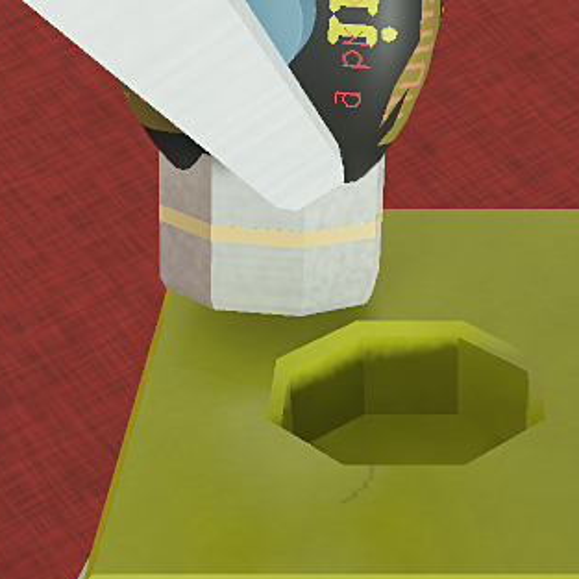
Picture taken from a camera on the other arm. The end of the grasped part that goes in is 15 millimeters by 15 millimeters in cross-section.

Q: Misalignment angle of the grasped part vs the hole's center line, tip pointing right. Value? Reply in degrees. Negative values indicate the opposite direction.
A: -5
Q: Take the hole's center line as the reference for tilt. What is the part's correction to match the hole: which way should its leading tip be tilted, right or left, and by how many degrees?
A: Right, 5 degrees
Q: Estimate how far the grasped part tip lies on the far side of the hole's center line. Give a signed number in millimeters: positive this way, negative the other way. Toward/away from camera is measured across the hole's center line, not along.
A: 12
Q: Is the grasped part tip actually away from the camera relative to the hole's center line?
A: Yes
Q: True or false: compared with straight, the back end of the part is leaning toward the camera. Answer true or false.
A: false
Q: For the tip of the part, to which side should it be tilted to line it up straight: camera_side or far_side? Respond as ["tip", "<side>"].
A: ["tip", "far_side"]
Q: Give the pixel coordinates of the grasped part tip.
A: x=271, y=283
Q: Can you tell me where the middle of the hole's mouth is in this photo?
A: x=407, y=388
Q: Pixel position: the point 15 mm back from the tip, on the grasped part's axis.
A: x=276, y=70
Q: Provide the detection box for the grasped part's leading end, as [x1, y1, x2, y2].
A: [168, 256, 372, 315]
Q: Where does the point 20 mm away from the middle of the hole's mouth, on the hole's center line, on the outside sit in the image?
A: x=401, y=103
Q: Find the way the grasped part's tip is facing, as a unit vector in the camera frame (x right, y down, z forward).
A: [-0.07, 0.90, 0.43]
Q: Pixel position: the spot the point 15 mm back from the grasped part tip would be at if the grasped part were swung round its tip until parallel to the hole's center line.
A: x=256, y=82
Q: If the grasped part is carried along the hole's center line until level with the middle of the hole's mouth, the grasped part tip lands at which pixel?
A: x=273, y=306
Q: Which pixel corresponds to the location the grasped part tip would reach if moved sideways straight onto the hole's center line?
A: x=406, y=364
